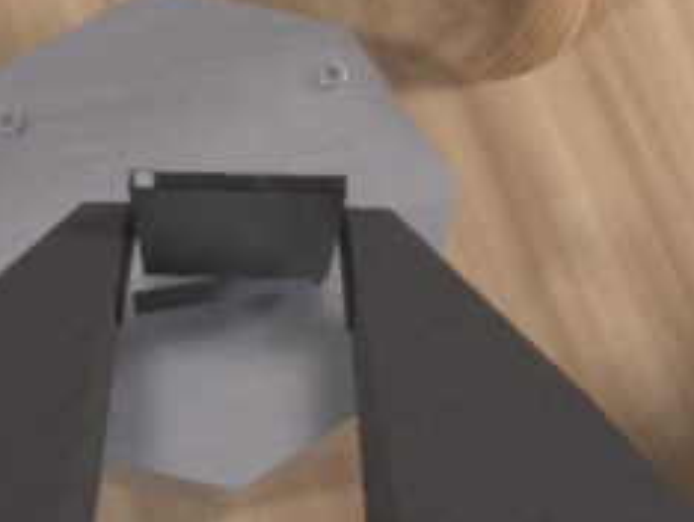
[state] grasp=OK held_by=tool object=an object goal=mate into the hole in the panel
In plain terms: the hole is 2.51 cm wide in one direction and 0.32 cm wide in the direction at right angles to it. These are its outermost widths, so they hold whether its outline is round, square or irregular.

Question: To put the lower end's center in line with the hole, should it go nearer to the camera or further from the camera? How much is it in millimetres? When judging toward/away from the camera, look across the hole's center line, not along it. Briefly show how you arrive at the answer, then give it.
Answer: Lower end at (236, 270), hole at (227, 288)
Gap along the axis ≈ 3.1 mm
Pushed straight in, it lands at (236, 277)
Its miss has a component of 10.6 px further from the camera
Scale that way ≈ 7.22 px/mm
Offset = 10.6 / 7.22 = 1.5 mm
So: nearer, 1.5 mm

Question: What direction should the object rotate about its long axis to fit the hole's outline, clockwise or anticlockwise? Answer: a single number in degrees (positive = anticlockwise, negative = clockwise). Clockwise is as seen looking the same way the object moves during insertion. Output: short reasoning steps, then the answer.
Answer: Across its lower end, its midline runs from (144, 268) to (328, 272)
Matched to the hole, that would run from (145, 285) to (326, 256)
So it's rolled about 11° clockwise
So: 11

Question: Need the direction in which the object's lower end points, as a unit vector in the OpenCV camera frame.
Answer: [-0.06, 0.34, 0.94]

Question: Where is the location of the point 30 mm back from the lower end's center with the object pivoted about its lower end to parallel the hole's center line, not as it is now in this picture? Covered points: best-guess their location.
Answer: (238, 187)
